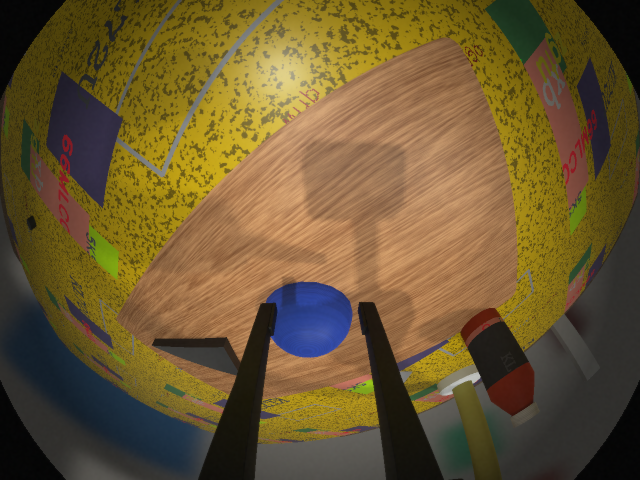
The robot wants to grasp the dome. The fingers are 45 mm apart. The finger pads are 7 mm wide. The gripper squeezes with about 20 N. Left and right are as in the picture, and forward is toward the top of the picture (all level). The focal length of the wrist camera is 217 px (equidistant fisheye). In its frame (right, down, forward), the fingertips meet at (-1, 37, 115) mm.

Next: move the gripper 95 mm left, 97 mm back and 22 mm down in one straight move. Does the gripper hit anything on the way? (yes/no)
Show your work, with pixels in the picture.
Path of the gripper's tip: (317, 307) to (222, 351)
Height above the table: 38 mm to 16 mm
After 42 mm, a finger hits the dome at (309, 332).
Answer: yes

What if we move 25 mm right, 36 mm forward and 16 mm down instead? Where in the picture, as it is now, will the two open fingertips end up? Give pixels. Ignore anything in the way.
(322, 235) and (405, 235)

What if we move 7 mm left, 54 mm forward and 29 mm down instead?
(262, 195) and (346, 193)

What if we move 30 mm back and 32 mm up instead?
(278, 381) and (358, 380)
